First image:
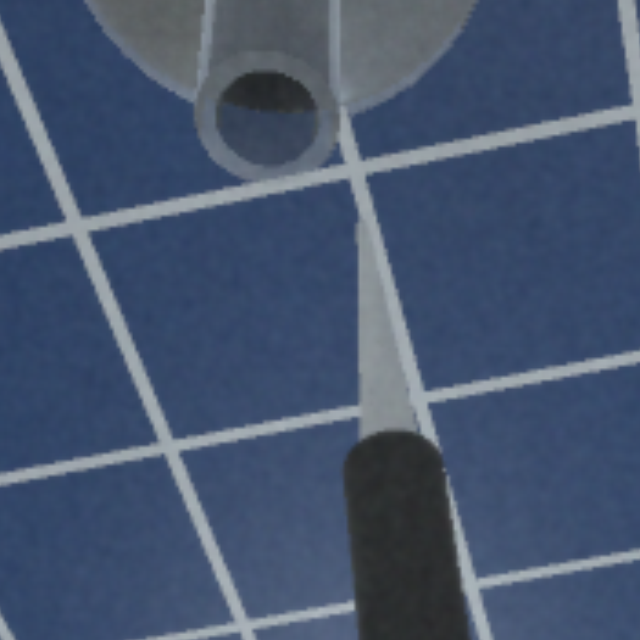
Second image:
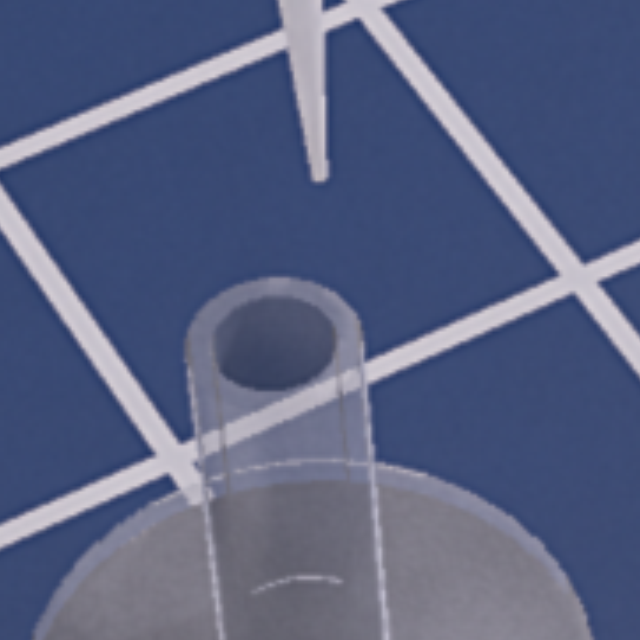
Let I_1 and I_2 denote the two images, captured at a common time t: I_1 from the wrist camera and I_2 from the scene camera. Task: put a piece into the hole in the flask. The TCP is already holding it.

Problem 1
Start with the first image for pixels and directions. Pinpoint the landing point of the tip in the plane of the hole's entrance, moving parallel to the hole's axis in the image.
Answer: (362, 181)
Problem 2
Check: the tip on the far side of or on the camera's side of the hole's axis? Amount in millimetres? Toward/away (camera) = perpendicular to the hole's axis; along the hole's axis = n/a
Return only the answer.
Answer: Far side, 7 mm
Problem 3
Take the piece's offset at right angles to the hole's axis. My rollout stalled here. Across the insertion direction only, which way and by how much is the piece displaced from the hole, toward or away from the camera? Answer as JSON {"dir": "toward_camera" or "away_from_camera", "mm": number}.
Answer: {"dir": "away_from_camera", "mm": 7}
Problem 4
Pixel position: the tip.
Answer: (362, 224)
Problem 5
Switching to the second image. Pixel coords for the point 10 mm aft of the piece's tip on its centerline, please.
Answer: (310, 87)
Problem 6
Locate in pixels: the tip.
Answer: (319, 176)
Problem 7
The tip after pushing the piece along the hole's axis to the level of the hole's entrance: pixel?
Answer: (325, 243)
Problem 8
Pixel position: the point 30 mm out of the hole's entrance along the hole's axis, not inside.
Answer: (247, 88)
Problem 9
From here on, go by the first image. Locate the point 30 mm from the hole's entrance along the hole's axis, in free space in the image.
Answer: (259, 289)
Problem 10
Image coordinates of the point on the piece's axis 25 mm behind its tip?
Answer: (381, 372)
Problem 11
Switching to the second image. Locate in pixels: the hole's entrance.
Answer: (274, 343)
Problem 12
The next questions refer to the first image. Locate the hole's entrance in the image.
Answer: (267, 119)
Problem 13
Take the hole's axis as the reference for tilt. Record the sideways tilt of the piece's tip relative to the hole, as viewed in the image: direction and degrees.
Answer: Left, 3°
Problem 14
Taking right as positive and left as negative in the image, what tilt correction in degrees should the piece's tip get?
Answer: 3°
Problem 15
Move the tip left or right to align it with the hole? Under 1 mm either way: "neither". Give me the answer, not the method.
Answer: Left
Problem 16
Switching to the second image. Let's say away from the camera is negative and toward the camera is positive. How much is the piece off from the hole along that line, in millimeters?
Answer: -11 mm
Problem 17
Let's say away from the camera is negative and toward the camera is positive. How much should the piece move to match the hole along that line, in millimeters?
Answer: +11 mm
